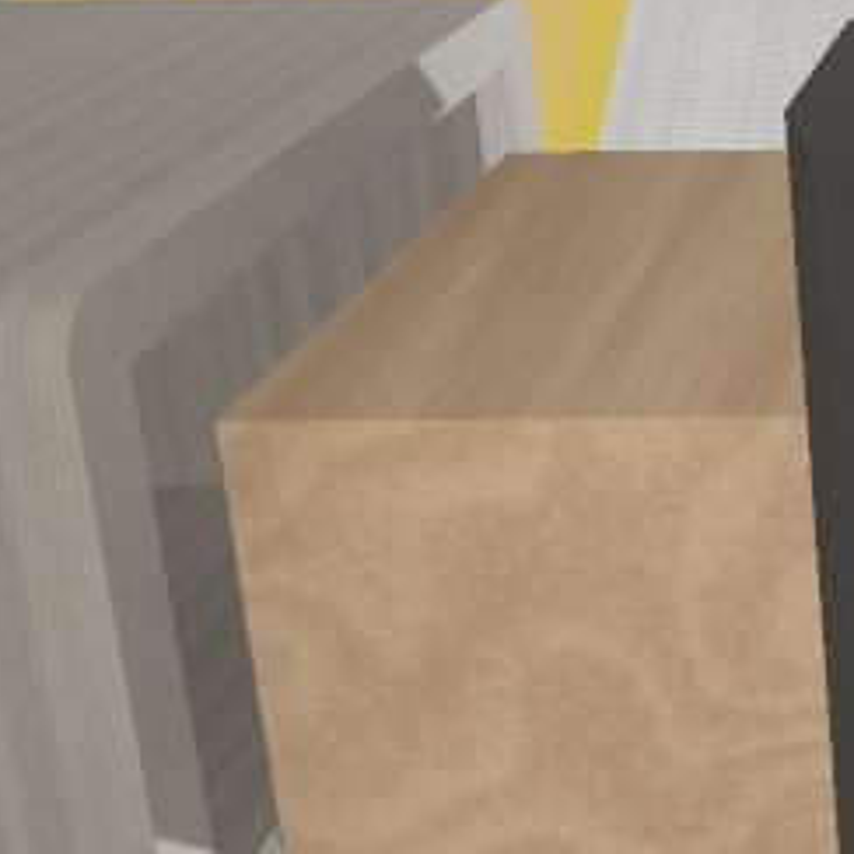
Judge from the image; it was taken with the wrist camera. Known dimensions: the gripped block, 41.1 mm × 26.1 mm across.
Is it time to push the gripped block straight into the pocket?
Yes. It's lined up and straight, so slide it straight in.

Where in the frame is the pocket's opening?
[395, 440]

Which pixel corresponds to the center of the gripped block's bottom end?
[404, 456]

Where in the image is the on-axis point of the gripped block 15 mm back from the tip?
[643, 454]

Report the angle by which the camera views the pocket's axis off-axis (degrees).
67°

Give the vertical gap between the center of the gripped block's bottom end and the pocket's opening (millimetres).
1 mm

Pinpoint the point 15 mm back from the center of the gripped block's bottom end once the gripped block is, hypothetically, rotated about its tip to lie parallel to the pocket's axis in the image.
[643, 454]

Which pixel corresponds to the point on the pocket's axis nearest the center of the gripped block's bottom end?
[418, 439]

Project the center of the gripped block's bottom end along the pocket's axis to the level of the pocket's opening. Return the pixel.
[380, 457]

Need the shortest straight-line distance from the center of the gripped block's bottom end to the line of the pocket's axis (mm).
2 mm
